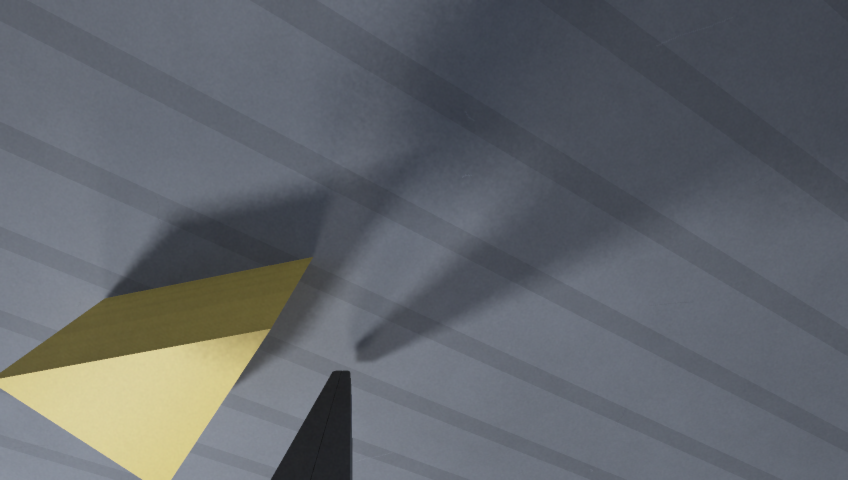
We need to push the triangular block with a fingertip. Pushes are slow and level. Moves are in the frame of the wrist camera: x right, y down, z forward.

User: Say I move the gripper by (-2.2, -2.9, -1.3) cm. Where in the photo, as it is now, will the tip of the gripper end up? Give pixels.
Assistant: (248, 288)

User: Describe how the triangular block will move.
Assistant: It slides, and turns counterclockwise by about 30° (seen from above).
